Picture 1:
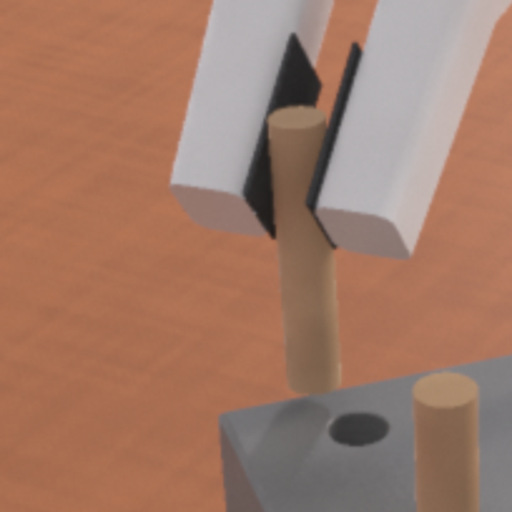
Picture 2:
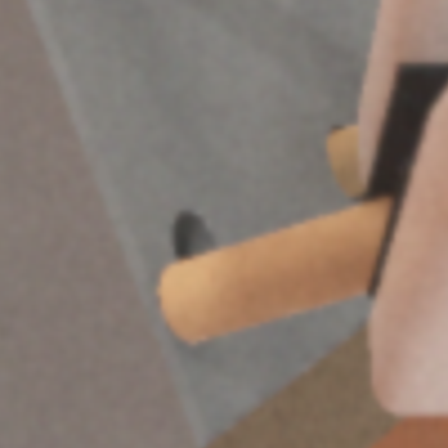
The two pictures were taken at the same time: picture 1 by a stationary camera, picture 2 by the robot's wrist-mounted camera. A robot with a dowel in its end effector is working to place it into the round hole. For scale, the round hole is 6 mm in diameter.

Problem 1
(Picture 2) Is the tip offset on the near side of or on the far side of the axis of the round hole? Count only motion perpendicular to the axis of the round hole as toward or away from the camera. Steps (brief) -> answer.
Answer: Picture 2: tip at [185, 303], round hole at [198, 251]
Picture 1: tip at [314, 381], round hole at [357, 428]
Let g be the gap along the axis, d the offset away from picture 2's camera, and s the offset downward in picture 2
s ≈ 3.2 mm
In picture 2 it looks -1.9 mm out along the axis: 0.86 g + 0.51 d - 0.01 s = -1.9
In picture 1 it looks 4.8 mm out along the axis: 0.84 g - 0.54 d - 0.08 s = 4.8
Solving: g = 1.8 mm, d = -6.6 mm
So: Near side
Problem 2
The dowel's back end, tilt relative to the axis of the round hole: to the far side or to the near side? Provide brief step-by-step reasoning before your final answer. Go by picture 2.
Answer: If it were straight, the dowel would be seen about 59° from end-on
It's seen about 55° from end-on
Its back end leans 59 - 55 = 4° to the near side, so its tip points to the far side
So: Near side
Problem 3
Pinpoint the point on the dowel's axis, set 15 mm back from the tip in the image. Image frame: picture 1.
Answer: [305, 245]
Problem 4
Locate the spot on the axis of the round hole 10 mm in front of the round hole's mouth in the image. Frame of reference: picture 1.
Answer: [353, 341]
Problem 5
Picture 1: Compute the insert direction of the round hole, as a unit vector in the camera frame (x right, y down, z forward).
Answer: [0.04, 0.83, 0.55]
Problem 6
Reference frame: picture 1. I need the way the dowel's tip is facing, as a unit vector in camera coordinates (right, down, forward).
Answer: [0.05, 0.86, 0.50]
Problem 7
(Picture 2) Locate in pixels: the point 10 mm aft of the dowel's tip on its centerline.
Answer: [305, 266]
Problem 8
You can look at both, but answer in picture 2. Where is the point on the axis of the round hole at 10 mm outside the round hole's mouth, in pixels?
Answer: [318, 213]
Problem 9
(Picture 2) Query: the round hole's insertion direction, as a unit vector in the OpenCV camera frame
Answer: [-0.81, 0.27, 0.52]
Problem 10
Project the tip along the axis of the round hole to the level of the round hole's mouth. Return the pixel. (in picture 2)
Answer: [164, 309]
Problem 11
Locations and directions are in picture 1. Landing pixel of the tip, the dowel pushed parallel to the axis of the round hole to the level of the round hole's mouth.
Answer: [315, 396]
